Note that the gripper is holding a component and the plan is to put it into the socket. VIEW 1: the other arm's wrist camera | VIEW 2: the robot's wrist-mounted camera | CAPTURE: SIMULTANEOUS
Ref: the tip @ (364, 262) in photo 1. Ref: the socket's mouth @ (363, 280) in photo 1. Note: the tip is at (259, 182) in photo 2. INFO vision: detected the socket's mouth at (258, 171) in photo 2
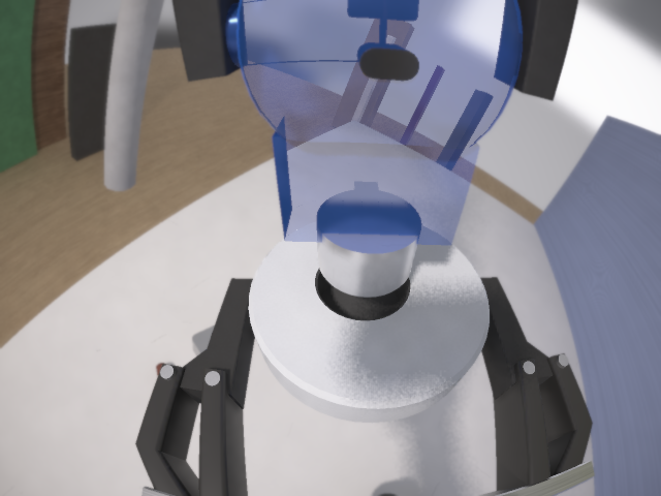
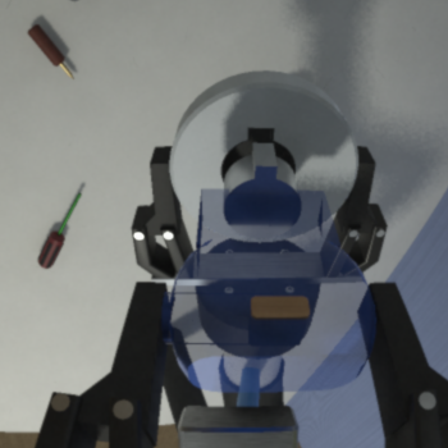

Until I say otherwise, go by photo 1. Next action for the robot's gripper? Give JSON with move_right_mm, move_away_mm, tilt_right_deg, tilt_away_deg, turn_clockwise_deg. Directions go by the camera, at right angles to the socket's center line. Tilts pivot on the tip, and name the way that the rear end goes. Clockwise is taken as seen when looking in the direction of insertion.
{"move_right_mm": 0.0, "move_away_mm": 0.0, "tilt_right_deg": 0, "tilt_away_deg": 0, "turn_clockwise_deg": 0}
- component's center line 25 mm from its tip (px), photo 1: (371, 194)
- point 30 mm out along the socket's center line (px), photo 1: (370, 206)
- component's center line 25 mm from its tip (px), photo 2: (264, 223)
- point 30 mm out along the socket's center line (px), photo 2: (263, 216)
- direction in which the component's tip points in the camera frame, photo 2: [0.01, -0.69, 0.72]
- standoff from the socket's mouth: 8.6 mm
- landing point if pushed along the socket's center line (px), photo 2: (258, 171)
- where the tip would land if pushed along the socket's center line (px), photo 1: (363, 280)
